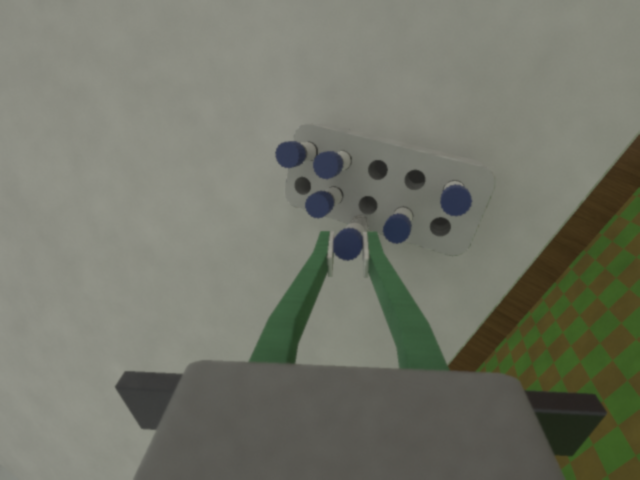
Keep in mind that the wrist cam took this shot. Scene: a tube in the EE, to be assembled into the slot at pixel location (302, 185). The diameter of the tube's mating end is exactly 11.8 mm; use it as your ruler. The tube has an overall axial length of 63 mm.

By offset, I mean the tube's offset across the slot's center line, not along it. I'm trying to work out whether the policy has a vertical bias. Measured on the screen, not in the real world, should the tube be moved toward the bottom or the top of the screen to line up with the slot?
Top
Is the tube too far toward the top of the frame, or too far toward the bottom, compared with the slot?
Too far toward the bottom
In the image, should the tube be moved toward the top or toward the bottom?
Top
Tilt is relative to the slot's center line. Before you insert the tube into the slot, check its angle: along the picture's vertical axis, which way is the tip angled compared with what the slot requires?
Down
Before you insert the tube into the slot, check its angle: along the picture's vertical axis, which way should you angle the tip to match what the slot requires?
Up
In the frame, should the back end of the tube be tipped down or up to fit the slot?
down
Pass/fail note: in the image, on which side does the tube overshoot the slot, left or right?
Right
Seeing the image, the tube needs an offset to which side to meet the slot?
The left
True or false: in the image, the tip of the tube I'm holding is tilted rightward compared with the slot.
False
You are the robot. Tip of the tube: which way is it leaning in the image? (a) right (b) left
b
